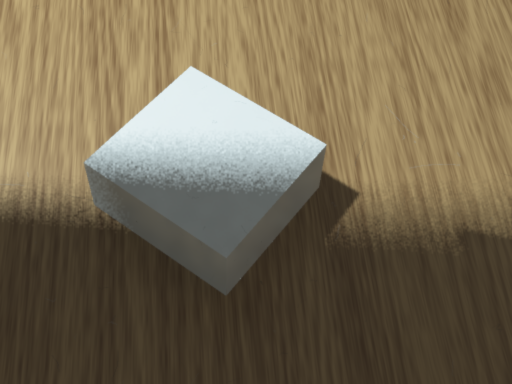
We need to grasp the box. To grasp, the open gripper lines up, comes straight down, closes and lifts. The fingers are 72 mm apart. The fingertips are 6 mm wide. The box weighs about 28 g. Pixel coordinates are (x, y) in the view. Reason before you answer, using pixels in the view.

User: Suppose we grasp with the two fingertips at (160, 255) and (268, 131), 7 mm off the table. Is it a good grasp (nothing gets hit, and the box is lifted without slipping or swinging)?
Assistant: Way in: clear.
The fingers overlap it by 20 mm from their tips.
Width at the pads: 61 mm
Once gripped, the pads press on it head-on.
Weight: about 28 g
Center of mass: (207, 175), 5 mm horizontally from the middle of where it's gripped
The pads can hold that.
Answer: Yes
